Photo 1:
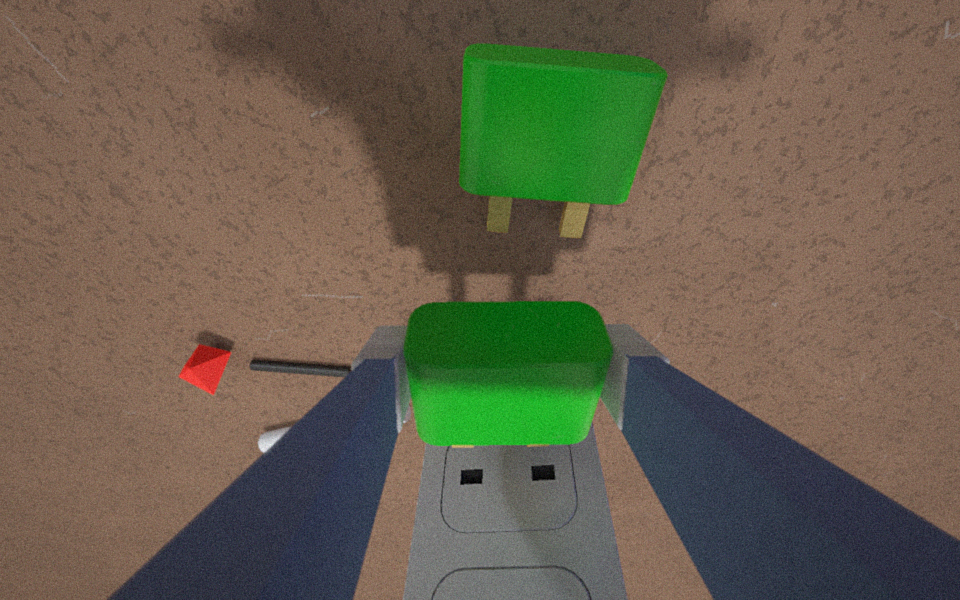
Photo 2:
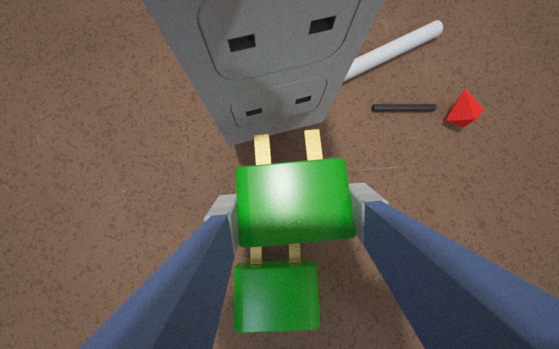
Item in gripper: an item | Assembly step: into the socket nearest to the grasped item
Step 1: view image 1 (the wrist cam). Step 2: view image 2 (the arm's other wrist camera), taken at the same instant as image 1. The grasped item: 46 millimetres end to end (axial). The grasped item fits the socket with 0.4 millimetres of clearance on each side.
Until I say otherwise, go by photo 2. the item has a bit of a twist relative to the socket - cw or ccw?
ccw
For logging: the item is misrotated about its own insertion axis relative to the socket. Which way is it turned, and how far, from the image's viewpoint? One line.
counterclockwise 2.9 degrees
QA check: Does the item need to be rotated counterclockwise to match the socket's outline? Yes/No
No
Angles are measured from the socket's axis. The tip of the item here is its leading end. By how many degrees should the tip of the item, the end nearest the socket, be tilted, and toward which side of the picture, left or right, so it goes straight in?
10.7° to the left
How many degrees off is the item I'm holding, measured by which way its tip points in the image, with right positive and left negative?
10.7°
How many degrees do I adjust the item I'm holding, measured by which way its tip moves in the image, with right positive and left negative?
-10.7°
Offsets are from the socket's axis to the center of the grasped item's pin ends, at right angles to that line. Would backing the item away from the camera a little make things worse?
Yes
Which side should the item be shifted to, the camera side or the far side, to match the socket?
The camera side, 5 mm.
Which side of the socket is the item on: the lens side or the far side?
the far side
